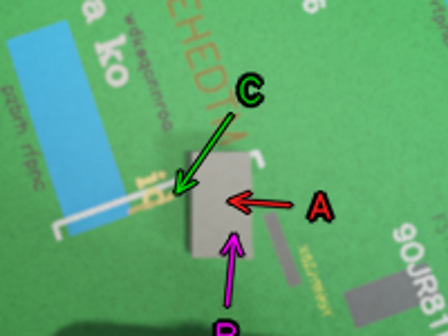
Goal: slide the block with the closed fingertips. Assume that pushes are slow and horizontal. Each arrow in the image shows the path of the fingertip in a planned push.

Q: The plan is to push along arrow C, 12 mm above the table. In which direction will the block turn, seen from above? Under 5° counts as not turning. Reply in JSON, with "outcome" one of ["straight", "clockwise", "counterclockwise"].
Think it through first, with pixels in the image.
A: The push goes from (231, 115) to (177, 191).
In the image, it goes mostly down.
The center of mass is at (218, 201).
The push's line passes left of the center of mass.
Pushing down, left of the center of mass, turns it counterclockwise.
Answer: {"outcome": "counterclockwise"}
